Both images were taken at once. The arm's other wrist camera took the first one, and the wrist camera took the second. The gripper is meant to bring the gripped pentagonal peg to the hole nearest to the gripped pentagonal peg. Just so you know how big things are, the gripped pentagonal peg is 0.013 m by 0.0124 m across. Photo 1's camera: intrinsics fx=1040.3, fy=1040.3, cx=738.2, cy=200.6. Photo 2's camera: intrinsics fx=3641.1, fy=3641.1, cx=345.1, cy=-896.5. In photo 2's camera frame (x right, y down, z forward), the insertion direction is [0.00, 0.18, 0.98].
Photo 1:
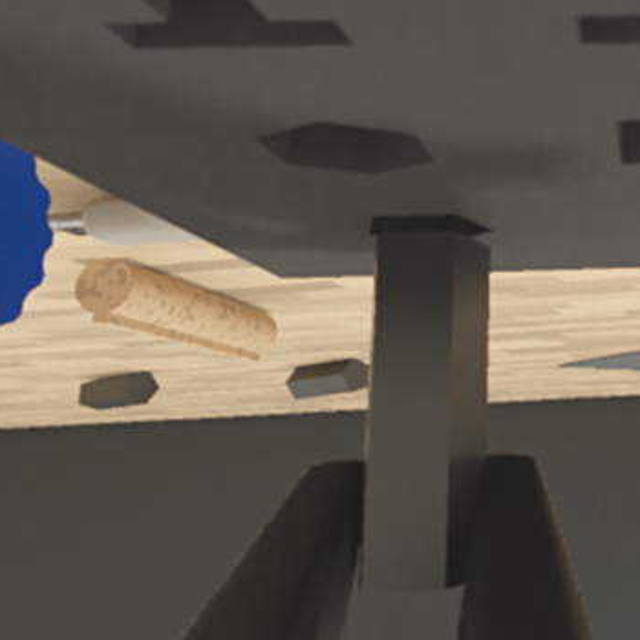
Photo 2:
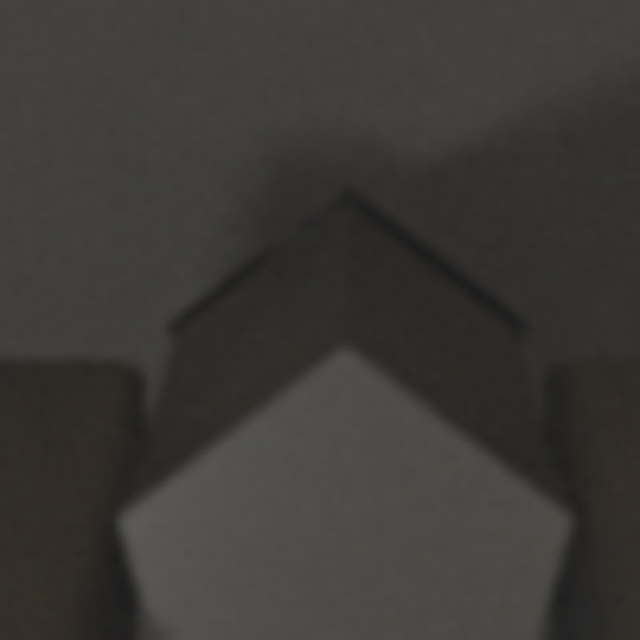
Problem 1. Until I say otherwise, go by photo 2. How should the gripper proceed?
It's lined up and straight, so push it straight in.
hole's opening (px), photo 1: (427, 228)
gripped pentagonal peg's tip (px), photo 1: (428, 243)
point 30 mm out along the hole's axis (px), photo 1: (417, 507)
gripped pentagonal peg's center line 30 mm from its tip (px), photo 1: (418, 524)
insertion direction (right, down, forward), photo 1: [-0.04, -0.97, 0.25]
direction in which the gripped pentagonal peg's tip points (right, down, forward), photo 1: [-0.04, -0.97, 0.25]
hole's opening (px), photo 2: (348, 385)
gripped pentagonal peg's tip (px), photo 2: (345, 387)
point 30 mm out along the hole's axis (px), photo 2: (349, 546)
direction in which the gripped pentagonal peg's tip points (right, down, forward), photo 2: [0.00, 0.18, 0.98]
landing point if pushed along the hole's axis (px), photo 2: (345, 380)
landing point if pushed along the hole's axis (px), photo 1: (429, 228)
